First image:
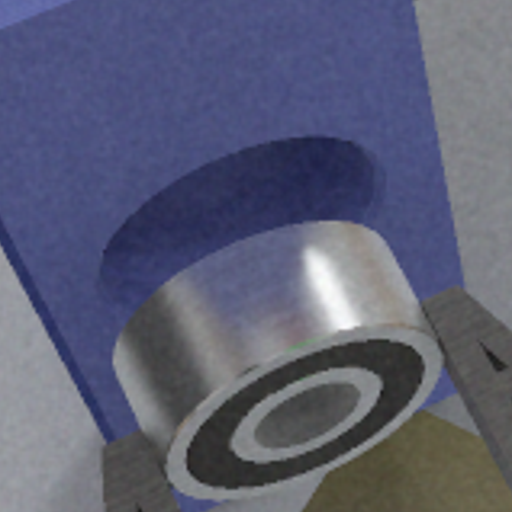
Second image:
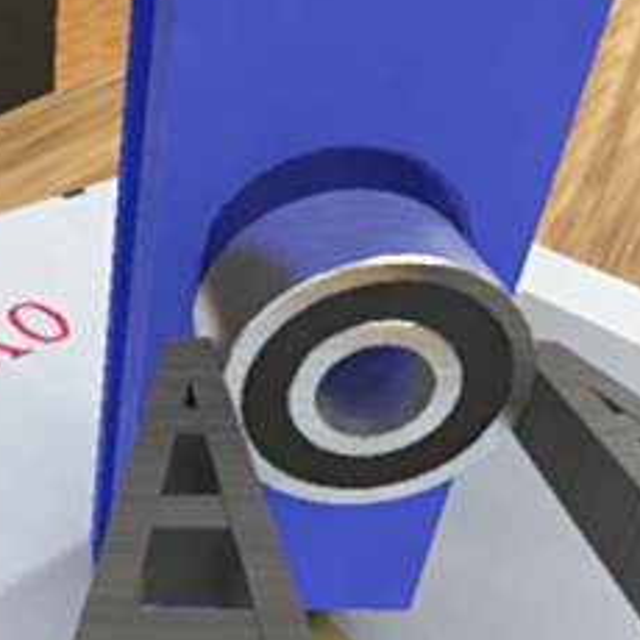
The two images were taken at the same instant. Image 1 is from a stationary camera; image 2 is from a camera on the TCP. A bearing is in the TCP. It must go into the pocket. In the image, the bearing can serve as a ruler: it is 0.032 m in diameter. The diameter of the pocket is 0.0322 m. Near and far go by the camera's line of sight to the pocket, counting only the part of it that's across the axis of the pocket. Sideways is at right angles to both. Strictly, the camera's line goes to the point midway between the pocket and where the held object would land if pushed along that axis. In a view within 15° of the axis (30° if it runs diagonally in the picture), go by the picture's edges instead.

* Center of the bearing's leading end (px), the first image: (255,312)
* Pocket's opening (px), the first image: (244,235)
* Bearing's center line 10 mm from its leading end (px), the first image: (292,385)
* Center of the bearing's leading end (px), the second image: (332,313)
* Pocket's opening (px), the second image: (331,269)
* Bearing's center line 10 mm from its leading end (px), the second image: (361,367)
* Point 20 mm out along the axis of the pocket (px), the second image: (390,370)
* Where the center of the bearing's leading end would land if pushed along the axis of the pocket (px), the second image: (309,270)
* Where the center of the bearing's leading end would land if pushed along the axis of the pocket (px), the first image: (221,245)
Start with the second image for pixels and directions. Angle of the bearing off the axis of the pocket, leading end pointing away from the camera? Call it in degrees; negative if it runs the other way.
0.0
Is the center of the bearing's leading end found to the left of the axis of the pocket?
Yes
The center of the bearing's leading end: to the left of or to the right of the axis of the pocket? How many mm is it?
Left, 2.4 mm
